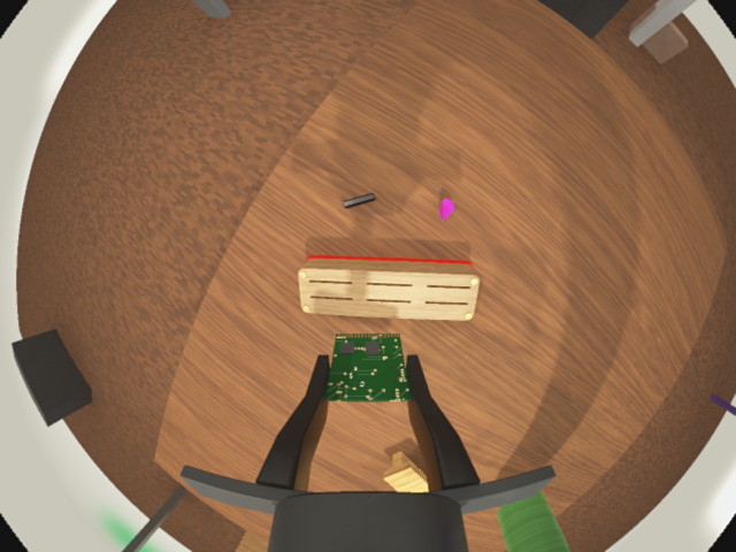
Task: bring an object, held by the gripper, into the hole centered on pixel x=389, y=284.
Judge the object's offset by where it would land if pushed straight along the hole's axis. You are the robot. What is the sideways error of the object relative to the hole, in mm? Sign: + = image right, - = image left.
-10 mm

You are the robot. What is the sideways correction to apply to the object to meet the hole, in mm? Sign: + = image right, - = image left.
+10 mm

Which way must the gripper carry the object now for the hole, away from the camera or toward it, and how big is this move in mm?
Toward the camera, 2 mm.

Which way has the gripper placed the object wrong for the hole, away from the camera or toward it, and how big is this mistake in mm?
Away from the camera, 2 mm.

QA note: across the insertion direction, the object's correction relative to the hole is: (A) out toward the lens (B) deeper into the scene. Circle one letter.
A

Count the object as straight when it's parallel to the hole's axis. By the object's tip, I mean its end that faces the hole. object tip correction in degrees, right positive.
6

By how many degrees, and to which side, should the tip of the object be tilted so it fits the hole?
6° to the right

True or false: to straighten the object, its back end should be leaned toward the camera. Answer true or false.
true
